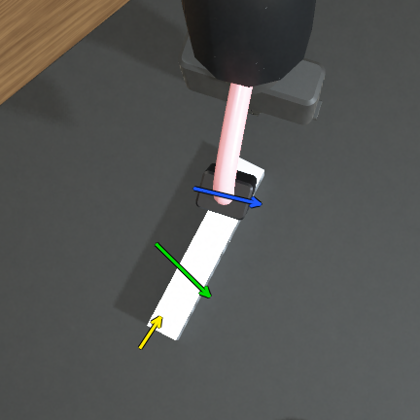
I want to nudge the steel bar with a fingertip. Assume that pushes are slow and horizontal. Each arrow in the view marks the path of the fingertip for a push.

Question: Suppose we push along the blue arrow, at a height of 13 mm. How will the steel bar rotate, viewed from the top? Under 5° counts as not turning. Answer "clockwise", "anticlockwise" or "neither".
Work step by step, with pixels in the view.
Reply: The push goes from [194, 188] to [259, 203].
In the view, it goes mostly right.
The center of mass is at [207, 247].
The push's line passes above the center of mass.
Pushing right, above the center of mass, turns it clockwise.
Answer: clockwise
